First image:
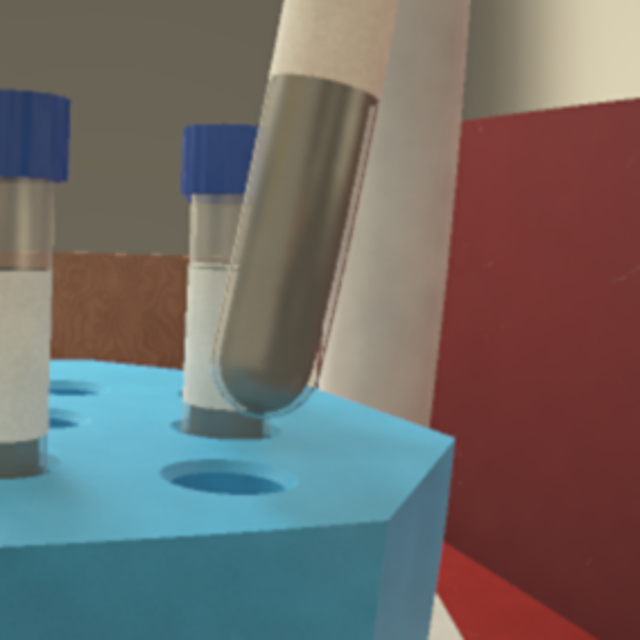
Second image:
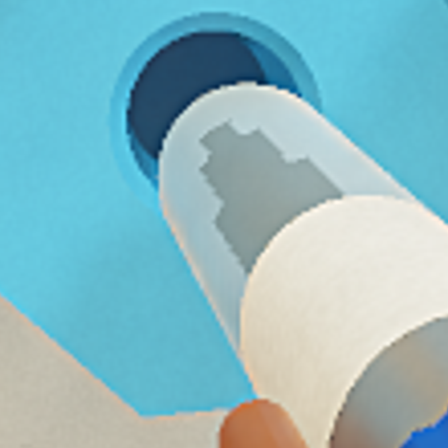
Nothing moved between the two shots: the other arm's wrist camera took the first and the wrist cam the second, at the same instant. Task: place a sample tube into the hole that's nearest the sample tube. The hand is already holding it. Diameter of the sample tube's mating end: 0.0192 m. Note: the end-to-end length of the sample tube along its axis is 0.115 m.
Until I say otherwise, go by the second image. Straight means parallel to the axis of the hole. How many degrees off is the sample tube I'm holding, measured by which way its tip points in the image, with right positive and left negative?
-6°

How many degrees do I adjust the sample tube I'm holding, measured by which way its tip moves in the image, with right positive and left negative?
6°

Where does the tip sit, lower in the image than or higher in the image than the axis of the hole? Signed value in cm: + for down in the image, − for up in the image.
0.33

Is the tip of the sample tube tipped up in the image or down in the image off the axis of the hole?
up

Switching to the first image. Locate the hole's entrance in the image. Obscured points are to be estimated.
x=229, y=475

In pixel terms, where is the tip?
x=253, y=415

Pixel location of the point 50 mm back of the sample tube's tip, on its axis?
x=316, y=130

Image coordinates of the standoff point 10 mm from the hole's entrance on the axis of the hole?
x=232, y=419

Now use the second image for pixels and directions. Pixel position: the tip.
x=235, y=159

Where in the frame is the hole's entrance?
x=216, y=121

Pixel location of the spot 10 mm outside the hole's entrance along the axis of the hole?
x=220, y=126

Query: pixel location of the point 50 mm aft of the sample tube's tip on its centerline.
x=343, y=296

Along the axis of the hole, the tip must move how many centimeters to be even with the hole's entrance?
1.10 cm

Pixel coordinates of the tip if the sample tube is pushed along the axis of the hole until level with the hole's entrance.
x=229, y=151

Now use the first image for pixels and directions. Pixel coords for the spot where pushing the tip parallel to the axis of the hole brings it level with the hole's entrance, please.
x=249, y=477

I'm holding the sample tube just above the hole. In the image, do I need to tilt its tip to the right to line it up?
Yes

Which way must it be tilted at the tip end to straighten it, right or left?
right
